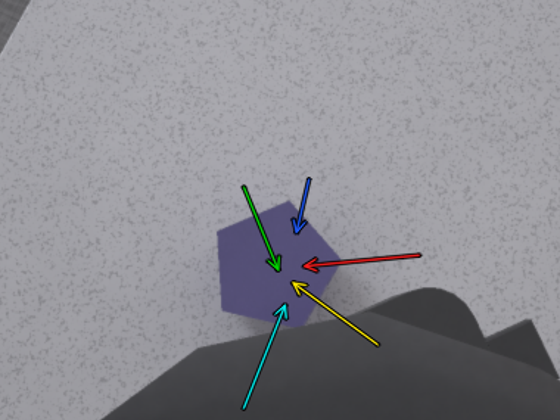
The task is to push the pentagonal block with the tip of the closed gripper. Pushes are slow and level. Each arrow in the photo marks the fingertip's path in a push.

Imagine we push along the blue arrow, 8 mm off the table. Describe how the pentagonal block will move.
It slides along with almost no turn.
